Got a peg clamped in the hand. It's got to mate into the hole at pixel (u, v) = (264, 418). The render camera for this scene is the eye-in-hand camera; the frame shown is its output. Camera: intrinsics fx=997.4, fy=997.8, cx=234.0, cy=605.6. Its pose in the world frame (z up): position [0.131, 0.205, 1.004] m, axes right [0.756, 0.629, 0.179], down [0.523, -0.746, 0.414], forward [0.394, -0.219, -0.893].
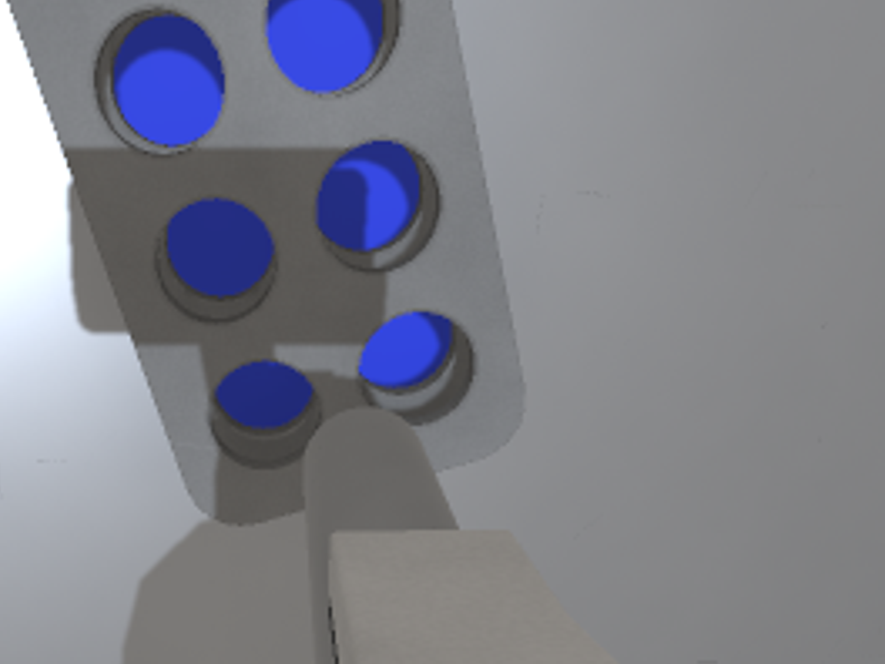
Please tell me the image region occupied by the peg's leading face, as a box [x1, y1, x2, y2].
[303, 407, 424, 524]

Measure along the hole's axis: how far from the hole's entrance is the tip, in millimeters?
Unclear from this far: roughly 17 to 42 mm. A closer look would settle it.

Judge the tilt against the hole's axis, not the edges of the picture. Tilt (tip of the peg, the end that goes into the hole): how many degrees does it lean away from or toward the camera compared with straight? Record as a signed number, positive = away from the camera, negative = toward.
3°

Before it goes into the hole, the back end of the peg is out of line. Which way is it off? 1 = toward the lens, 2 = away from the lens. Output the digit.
1

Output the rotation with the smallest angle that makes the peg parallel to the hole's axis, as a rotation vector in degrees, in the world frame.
[1, 3, 1]

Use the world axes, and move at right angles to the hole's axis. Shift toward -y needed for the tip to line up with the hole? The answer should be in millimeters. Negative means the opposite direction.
12

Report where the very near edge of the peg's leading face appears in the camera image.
(356, 407)

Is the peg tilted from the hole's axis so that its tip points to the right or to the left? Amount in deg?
right, 1°

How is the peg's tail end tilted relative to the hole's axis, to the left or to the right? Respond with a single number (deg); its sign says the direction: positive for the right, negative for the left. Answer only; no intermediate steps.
-1

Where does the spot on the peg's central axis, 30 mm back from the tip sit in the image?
(376, 518)

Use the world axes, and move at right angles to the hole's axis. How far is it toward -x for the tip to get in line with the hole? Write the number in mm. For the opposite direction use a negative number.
16

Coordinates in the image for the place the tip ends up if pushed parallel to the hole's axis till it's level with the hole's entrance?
(351, 420)

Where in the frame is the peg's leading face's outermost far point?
(370, 523)

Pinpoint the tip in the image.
(363, 467)

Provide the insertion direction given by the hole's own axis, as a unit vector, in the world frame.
[0.11, 0.18, -0.98]

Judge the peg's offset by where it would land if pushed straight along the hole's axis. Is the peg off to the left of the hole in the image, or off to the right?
It's off to the right.

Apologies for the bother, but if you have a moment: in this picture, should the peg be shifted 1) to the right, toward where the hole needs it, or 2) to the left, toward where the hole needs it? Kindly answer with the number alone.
2

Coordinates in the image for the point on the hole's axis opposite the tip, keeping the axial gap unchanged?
(266, 464)

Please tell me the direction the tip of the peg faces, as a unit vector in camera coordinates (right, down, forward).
[0.04, -0.43, 0.90]

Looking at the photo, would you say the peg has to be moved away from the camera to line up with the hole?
No

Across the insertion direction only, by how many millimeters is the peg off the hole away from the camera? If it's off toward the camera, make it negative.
+4 mm
